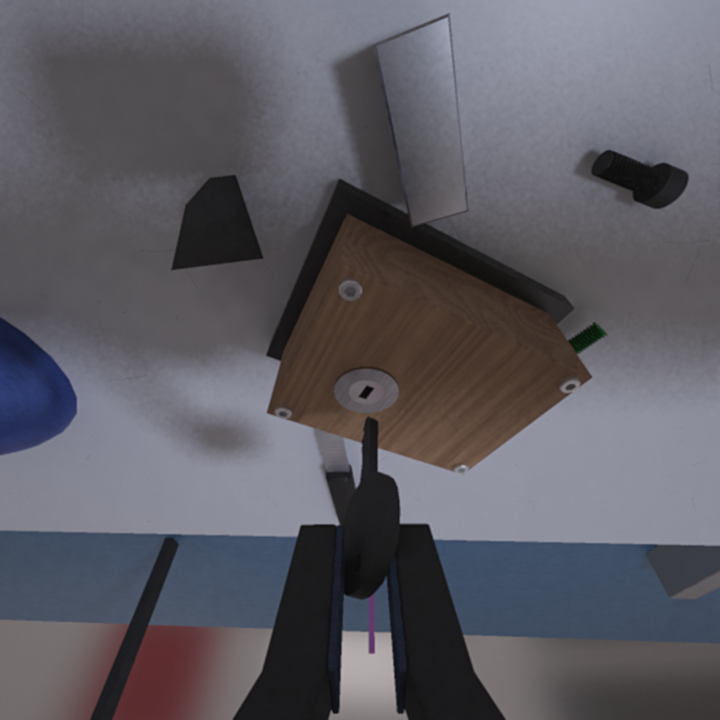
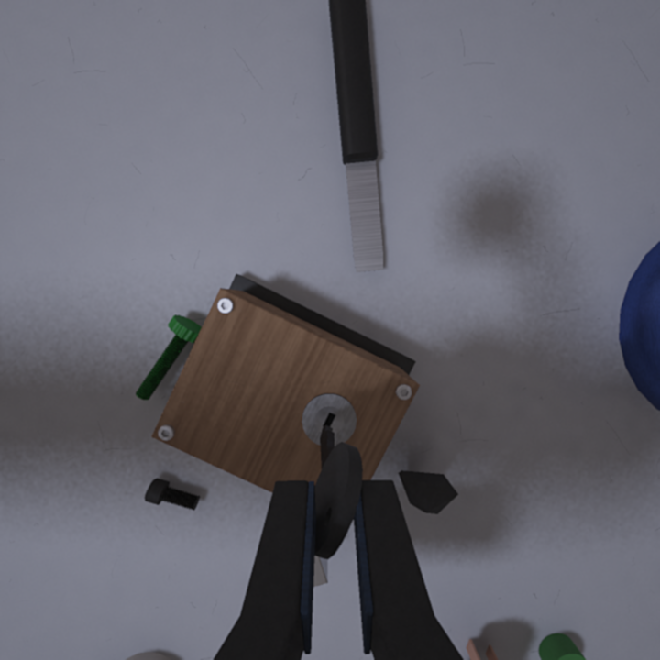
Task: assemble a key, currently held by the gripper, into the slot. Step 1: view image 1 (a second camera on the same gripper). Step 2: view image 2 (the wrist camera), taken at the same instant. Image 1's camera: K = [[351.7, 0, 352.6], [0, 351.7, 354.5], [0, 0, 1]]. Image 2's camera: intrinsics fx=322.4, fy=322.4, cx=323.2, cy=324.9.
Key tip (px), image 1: [370, 419]
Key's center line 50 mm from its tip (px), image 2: [336, 532]
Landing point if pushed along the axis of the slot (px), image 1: [370, 394]
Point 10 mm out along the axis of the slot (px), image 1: [366, 414]
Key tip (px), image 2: [326, 428]
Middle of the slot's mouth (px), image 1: [366, 392]
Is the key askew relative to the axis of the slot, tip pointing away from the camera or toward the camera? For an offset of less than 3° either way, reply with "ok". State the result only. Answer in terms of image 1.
Away
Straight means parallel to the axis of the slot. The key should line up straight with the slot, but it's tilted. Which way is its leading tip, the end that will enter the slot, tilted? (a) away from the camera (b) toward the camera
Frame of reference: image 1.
a
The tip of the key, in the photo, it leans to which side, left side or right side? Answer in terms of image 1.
right
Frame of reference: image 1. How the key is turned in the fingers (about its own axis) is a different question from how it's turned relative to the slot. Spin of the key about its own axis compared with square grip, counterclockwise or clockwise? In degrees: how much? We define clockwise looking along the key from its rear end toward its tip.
Clockwise, 26°
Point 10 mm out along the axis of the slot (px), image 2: [329, 430]
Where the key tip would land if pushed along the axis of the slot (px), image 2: [325, 418]
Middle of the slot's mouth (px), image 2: [329, 420]
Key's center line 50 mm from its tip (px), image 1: [364, 586]
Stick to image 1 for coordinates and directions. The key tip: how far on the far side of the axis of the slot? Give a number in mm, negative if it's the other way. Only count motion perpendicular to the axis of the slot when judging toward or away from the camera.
1.1
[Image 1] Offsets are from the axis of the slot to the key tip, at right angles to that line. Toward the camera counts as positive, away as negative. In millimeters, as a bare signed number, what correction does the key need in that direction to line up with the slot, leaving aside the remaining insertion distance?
1.1
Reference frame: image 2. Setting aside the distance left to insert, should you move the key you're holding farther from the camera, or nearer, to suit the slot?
Farther
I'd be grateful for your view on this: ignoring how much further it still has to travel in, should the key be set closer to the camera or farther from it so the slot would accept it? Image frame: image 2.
farther
